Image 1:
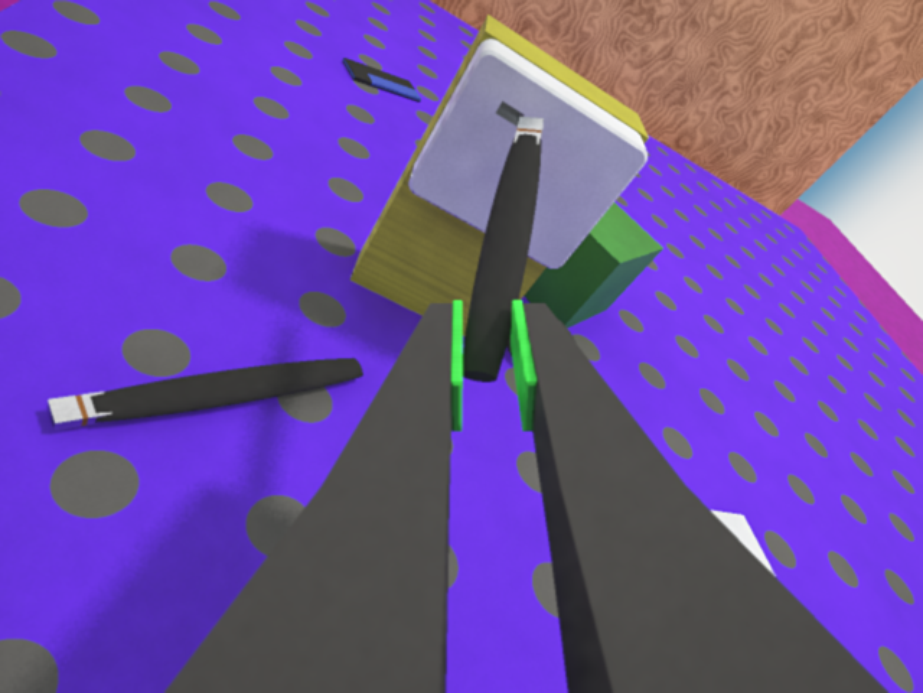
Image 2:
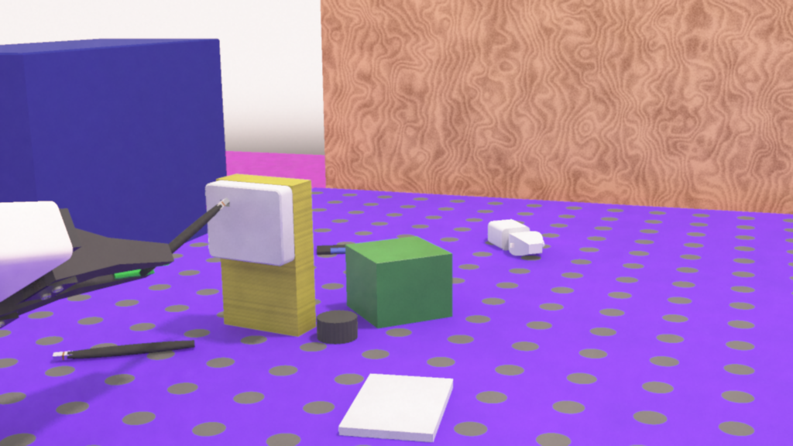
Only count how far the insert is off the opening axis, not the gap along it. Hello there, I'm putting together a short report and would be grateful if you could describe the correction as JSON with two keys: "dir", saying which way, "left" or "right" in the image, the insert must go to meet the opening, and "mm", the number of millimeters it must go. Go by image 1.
{"dir": "left", "mm": 5.6}
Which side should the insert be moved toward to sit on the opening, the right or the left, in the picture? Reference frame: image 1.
left
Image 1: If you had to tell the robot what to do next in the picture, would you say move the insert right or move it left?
I'd say move it left.
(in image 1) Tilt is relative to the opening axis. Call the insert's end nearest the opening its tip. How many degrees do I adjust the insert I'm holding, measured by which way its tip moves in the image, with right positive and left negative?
-8.6°
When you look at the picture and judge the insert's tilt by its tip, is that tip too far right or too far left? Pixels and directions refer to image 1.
The tip is too far right.
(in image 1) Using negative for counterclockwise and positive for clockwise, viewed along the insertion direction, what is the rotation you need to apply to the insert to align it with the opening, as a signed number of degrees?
+30.0°
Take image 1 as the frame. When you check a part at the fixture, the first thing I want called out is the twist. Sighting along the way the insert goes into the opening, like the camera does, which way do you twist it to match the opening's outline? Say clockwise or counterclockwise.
clockwise
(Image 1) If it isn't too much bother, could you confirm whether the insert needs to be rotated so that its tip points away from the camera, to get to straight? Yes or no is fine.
Yes
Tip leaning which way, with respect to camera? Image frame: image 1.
Toward the camera.
